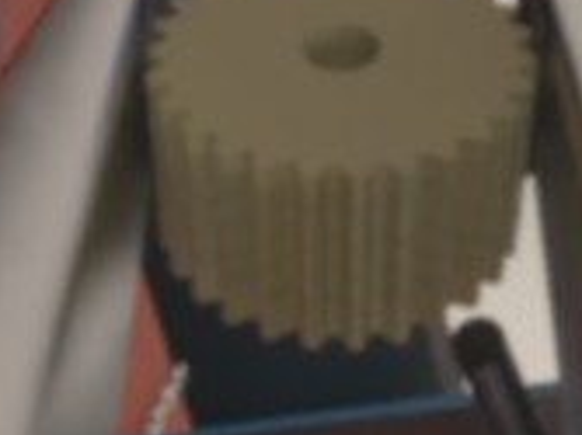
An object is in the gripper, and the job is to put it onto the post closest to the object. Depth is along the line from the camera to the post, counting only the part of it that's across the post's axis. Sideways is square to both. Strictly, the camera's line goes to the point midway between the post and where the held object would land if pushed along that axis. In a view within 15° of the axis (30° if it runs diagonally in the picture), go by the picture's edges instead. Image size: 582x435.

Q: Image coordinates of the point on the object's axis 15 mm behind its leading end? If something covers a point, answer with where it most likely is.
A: [340, 83]
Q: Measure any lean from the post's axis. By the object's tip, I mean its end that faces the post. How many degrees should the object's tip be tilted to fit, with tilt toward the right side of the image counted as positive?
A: 20°
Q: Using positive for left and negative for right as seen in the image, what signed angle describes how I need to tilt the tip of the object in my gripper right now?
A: -20°
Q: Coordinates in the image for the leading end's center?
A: [340, 211]
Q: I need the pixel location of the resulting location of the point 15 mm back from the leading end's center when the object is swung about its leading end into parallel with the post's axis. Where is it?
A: [293, 123]
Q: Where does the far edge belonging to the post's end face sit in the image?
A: [466, 318]
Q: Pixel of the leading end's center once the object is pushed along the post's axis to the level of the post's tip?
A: [413, 350]
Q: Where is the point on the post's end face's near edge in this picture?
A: [490, 365]
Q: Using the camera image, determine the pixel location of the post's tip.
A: [478, 341]
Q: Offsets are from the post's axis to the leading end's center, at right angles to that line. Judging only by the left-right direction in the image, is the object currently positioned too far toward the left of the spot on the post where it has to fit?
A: Yes
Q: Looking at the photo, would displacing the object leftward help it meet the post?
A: No
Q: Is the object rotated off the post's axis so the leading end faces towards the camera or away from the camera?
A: Towards
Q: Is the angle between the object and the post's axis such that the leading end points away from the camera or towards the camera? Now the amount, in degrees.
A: Towards, 10°
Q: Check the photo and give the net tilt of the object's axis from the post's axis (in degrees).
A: 22°
